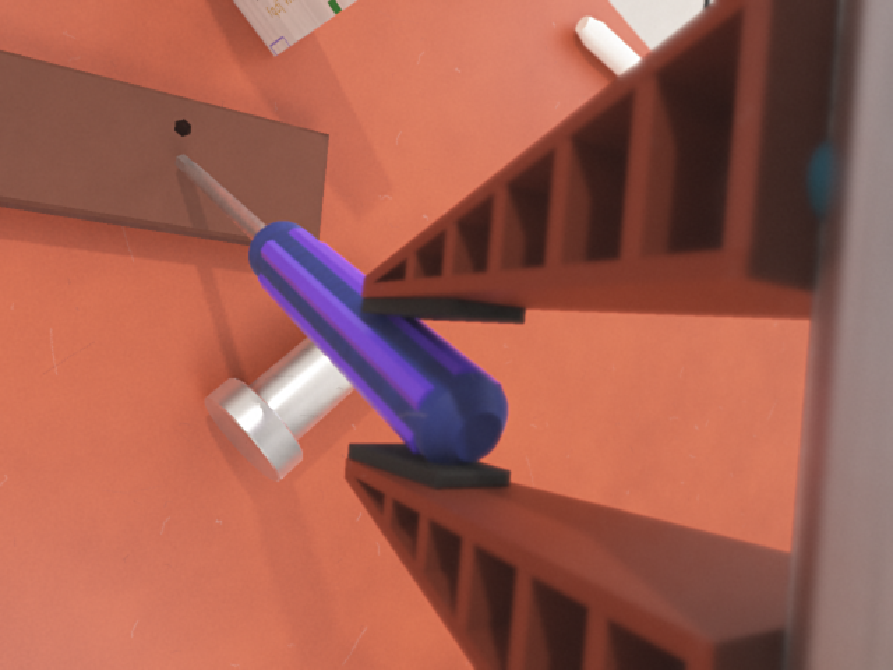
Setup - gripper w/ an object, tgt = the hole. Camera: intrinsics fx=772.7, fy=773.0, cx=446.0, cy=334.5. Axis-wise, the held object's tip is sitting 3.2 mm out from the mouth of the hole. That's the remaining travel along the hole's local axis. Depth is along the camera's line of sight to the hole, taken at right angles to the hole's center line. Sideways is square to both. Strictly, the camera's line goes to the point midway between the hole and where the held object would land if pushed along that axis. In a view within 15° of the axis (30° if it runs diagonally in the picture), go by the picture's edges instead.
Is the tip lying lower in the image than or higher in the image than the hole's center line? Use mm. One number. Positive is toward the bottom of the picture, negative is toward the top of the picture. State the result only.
7.4

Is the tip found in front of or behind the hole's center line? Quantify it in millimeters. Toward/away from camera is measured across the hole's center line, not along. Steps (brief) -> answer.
Tip at [182, 161], hole at [183, 127]
Gap along the axis ≈ 3.2 mm
Pushed straight in, it lands at [179, 163]
Its miss has a component of 22.9 px toward the viewer
Scale that way ≈ 3.45 px/mm
Offset = 22.9 / 3.45 = 6.6 mm
Answer: 6.6 mm in front

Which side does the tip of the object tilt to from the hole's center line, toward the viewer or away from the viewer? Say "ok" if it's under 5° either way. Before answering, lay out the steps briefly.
Tip at [182, 161]
50 mm back along its center line: [235, 211]
If it were straight, that would be at [245, 128]
The difference has a component of 47.9 px toward the viewer
At about 4.2 px/mm, that's 47.9 / 4.2 = 11.4 mm
Its tail end leans asin(11.4 / 50) = 13° that way, so its tip points away from the viewer
Answer: away
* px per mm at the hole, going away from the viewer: 3.4
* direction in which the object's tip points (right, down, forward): [-0.50, -0.40, 0.77]
